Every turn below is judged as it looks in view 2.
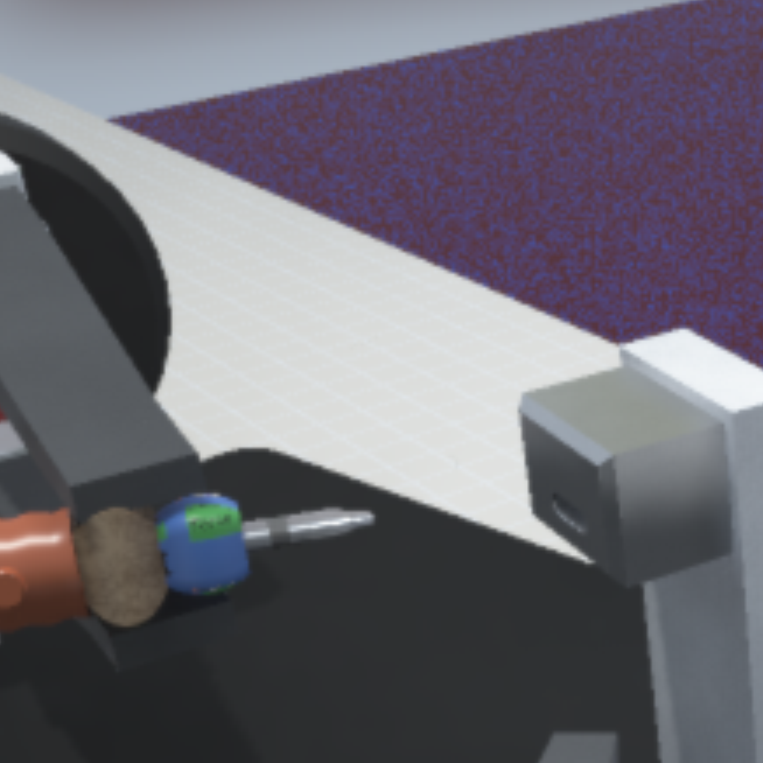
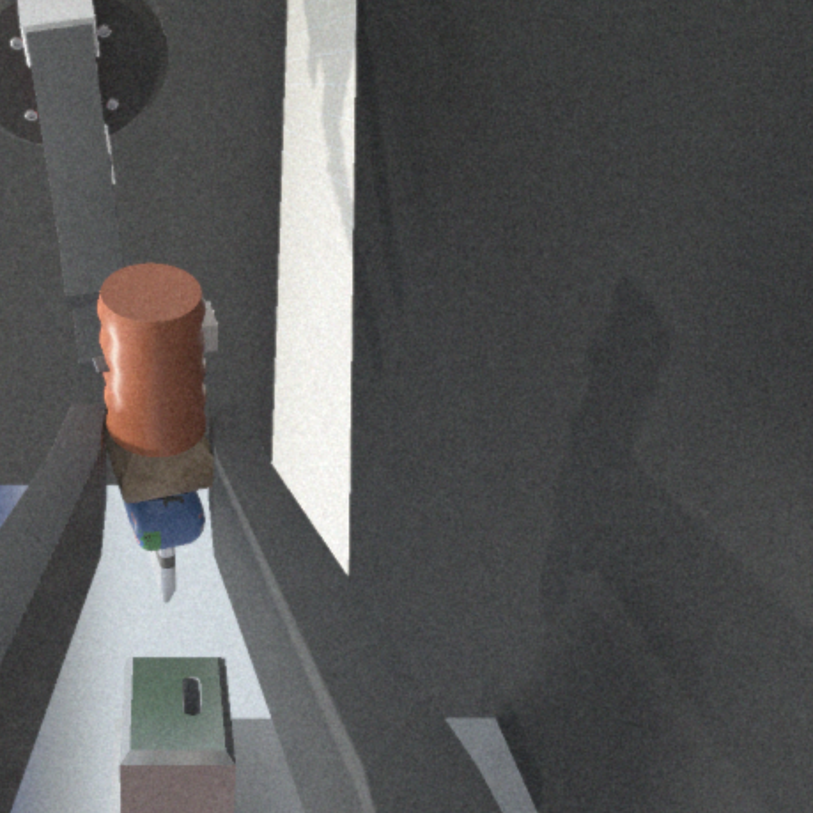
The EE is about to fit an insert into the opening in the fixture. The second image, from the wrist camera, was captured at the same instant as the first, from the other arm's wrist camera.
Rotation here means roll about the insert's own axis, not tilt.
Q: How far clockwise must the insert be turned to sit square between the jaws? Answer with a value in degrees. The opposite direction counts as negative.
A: 14
